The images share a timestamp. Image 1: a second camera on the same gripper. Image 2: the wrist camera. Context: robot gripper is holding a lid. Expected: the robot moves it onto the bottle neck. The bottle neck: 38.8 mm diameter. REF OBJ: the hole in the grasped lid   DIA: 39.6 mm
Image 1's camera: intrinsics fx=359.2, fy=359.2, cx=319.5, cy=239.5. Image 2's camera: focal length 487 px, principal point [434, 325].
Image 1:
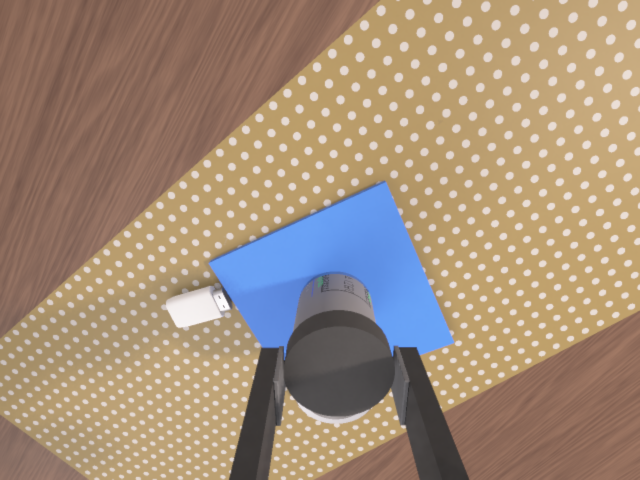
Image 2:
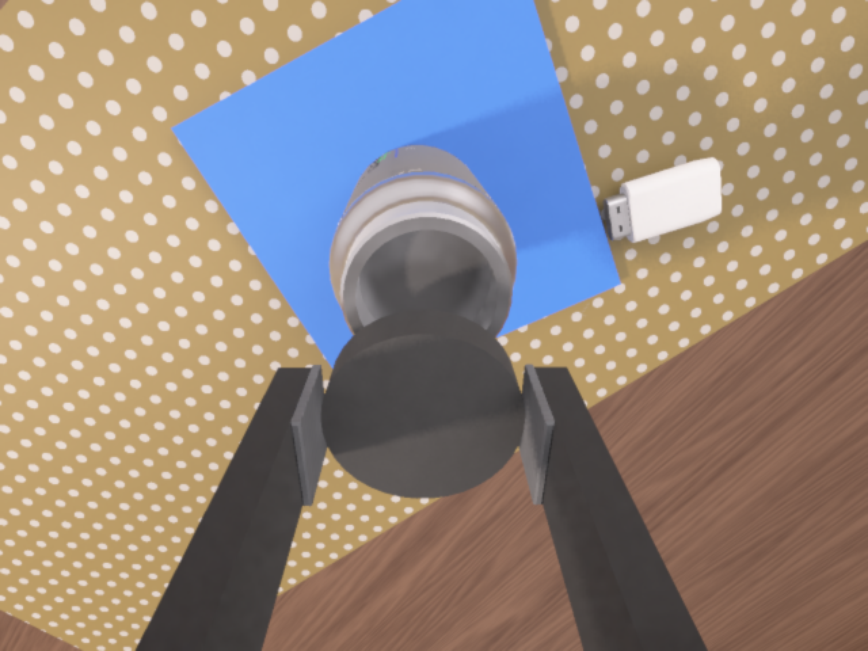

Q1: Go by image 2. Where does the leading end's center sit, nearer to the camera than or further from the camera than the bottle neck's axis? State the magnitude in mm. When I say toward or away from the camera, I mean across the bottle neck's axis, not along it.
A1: further, 23.2 mm

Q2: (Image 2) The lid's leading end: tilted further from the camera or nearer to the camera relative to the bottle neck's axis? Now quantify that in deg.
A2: 0°

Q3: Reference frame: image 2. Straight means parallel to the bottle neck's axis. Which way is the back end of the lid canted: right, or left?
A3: It's canted left.

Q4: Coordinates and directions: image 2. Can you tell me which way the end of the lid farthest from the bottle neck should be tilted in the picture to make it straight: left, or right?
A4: Right

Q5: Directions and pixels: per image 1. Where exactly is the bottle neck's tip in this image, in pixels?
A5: [335, 393]

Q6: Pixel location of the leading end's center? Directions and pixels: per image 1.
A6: [337, 354]

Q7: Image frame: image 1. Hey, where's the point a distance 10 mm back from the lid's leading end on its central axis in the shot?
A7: [338, 370]

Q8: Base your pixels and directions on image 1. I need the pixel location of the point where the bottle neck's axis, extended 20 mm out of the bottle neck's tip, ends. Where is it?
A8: [335, 430]

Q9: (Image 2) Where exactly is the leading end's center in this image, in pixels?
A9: [423, 392]

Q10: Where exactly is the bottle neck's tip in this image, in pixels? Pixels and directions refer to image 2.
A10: [427, 299]

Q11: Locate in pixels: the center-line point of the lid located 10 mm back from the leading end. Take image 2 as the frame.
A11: [423, 418]

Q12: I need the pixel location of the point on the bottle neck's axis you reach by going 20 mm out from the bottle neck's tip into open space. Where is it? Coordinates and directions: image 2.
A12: [432, 342]

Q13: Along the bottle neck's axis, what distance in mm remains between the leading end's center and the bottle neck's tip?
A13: 2.4 mm

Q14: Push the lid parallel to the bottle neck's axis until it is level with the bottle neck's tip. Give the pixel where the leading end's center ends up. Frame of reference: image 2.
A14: [423, 387]

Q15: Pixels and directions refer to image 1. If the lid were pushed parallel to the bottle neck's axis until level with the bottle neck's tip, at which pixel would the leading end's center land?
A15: [337, 351]

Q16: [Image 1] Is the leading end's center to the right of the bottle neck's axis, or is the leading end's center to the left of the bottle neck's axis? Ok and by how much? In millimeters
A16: right, 1.3 mm

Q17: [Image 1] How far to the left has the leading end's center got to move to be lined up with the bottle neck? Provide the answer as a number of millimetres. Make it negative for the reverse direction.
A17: 1.3
